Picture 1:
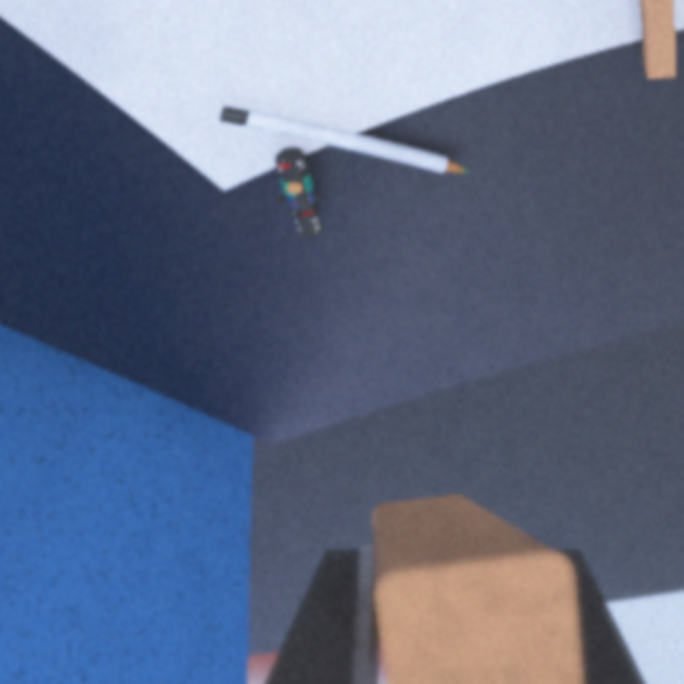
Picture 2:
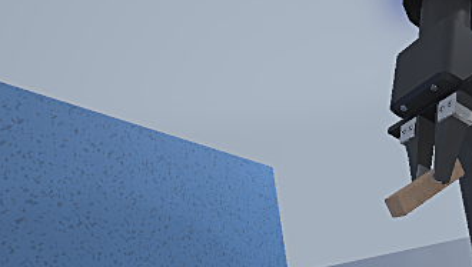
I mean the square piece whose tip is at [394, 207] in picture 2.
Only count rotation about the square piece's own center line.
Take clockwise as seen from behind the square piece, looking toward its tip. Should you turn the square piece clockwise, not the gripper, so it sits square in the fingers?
Yes
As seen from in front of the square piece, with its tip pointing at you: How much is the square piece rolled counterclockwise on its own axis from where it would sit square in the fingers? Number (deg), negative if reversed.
-7
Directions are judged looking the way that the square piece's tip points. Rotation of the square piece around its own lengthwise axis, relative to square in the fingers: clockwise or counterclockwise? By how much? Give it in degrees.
Counterclockwise, 7°
